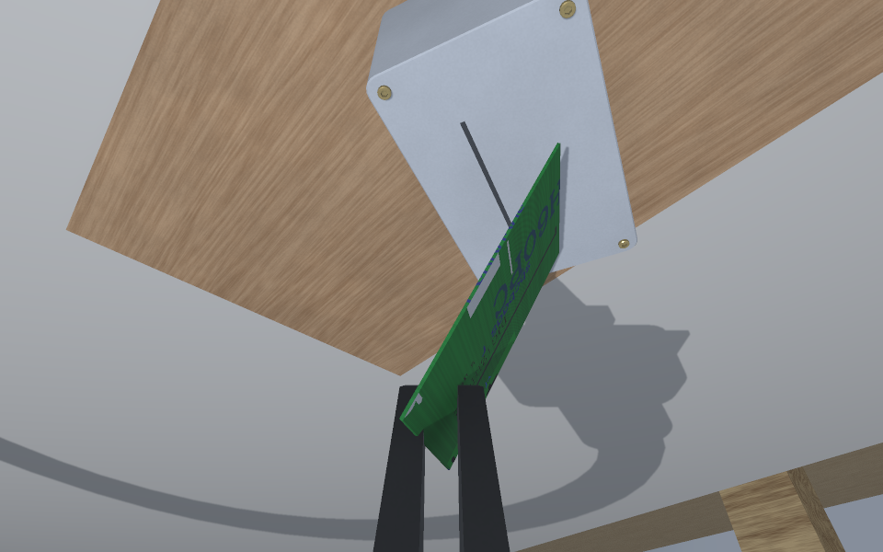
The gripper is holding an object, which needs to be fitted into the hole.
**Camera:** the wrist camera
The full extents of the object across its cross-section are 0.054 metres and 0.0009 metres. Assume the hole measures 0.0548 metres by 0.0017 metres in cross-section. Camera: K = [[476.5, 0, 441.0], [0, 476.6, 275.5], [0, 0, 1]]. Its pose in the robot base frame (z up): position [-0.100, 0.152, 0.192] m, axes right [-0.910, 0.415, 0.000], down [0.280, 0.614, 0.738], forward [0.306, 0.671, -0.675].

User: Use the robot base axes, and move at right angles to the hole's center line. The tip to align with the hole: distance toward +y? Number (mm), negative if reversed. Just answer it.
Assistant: -4.3
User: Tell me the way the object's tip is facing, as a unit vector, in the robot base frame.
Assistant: [-0.54, -0.02, -0.84]
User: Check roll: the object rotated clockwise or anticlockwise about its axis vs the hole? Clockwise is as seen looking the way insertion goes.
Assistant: Clockwise
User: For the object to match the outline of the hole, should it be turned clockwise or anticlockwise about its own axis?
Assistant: Anticlockwise
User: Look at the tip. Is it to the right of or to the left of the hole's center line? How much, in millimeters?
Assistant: Right, 20.7 mm
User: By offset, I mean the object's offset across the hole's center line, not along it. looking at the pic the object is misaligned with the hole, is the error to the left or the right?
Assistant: to the right
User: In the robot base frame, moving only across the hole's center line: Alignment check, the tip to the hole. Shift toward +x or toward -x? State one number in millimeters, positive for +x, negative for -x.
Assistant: 20.3
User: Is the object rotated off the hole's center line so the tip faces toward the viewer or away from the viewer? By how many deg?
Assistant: Toward, 7°
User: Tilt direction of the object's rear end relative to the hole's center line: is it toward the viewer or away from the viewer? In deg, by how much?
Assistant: Away, 7°
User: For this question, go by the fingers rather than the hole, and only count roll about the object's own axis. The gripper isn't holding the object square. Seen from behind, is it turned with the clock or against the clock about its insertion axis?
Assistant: It's turned against the clock.
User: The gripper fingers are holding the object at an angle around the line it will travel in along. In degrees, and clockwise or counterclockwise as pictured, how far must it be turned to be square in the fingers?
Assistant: 13 degrees, clockwise
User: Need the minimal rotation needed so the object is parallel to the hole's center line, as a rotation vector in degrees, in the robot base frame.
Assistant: [1, -33, 0]
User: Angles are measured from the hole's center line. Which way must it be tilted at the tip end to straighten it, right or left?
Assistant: left
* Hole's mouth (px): (491, 185)
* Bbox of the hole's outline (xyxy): [460, 122, 517, 236]
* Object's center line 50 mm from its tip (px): (490, 332)
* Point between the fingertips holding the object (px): (441, 392)
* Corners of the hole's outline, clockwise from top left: (460, 124), (465, 122), (517, 235), (513, 236)
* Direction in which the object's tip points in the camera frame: [0.48, -0.78, 0.39]
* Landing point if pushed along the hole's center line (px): (550, 175)
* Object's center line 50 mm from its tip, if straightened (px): (591, 330)
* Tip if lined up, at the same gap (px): (495, 215)
